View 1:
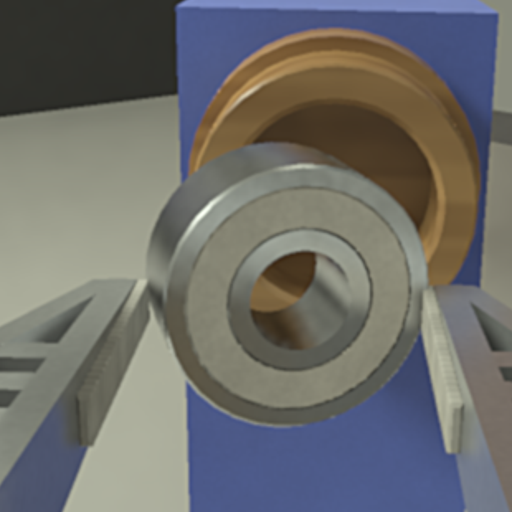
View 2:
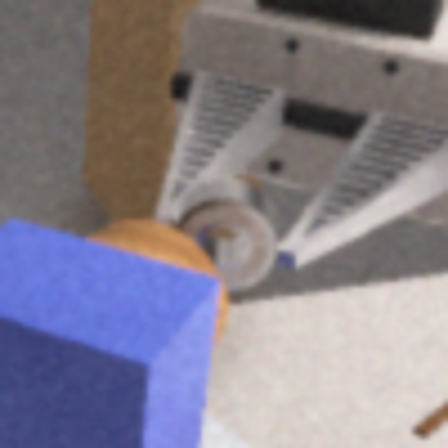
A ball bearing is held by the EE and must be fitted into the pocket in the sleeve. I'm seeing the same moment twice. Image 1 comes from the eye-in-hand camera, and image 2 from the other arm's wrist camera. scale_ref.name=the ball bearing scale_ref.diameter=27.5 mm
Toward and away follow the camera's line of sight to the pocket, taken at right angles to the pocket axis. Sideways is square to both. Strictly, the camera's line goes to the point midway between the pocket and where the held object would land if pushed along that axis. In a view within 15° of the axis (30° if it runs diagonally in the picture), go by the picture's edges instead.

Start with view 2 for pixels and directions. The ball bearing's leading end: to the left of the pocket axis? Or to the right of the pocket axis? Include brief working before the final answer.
Leading end at (223, 246), pocket at (152, 293)
Gap along the axis ≈ 28.8 mm
Pushed straight in, it lands at (179, 297)
Its miss has a component of 22.6 px right
Scale that way ≈ 4.21 px/mm
Offset = 22.6 / 4.21 = 5.4 mm
Final answer: right

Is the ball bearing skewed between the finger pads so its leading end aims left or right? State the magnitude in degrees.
right, 17°

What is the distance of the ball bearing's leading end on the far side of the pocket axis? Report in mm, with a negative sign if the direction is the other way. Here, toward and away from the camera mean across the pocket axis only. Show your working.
View 2: leading end at (223, 246), pocket at (152, 293)
View 1: leading end at (271, 266), pocket at (334, 208)
Let g be the gap along the axis, d the offset away from view 2's camera, and s the offset to the right in view 2
s ≈ 5.4 mm
In view 2 it looks 21.4 mm out along the axis: 0.61 g - 0.79 d + 0.01 s = 21.4
In view 1 it looks 6.3 mm out along the axis: 0.27 g + 0.84 d + 0.47 s = 6.3
Solving: g = 28.8 mm, d = -4.8 mm
Final answer: -4.8

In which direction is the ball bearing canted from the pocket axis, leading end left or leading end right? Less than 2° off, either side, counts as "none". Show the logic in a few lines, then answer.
Leading end at (223, 246)
10 mm back along its center line: (225, 227)
If it were straight, that would be at (236, 230)
The difference has a component of 10.3 px left
At about 3.76 px/mm, that's 10.3 / 3.76 = 2.7 mm
Its tail end leans asin(2.7 / 10) = 16° that way, so its leading end points right
Final answer: right
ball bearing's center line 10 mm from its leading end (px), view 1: (295, 294)
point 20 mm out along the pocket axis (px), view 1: (334, 254)
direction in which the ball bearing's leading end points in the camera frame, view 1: [-0.30, -0.28, 0.91]
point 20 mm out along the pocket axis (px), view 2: (184, 258)
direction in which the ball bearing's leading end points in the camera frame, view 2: [-0.10, 0.52, -0.85]
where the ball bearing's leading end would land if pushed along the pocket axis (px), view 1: (283, 198)

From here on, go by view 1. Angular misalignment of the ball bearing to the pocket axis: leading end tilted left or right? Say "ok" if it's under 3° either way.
left

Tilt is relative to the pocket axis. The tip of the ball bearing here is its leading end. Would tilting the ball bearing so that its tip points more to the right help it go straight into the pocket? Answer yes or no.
yes

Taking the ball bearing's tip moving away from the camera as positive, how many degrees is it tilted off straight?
3°

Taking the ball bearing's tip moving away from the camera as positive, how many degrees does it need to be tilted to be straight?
-3°
